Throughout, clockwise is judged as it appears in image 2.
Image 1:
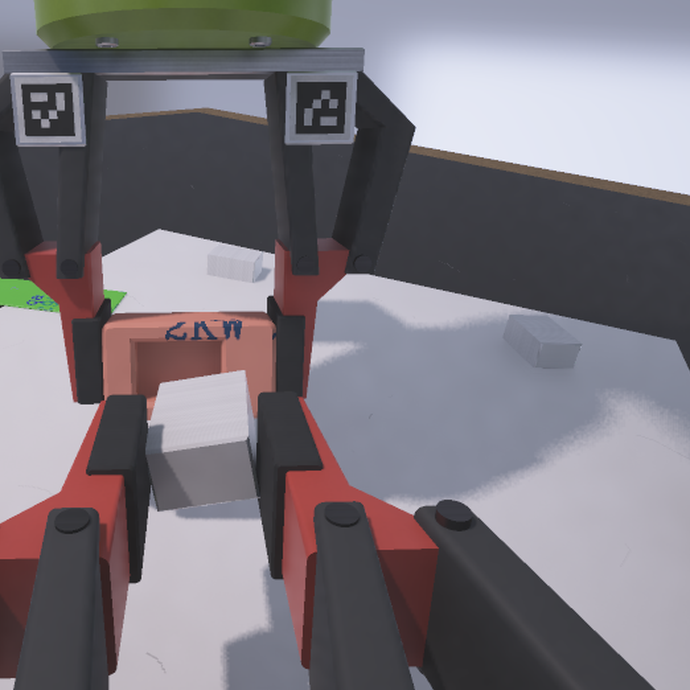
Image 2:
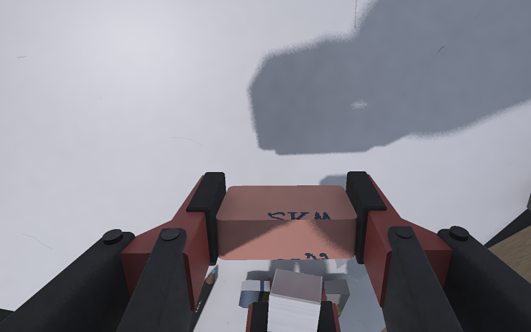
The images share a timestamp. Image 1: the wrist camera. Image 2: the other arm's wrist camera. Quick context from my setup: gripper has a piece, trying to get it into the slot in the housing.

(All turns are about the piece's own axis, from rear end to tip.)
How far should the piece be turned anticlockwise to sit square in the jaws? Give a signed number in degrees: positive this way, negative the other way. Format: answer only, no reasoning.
10
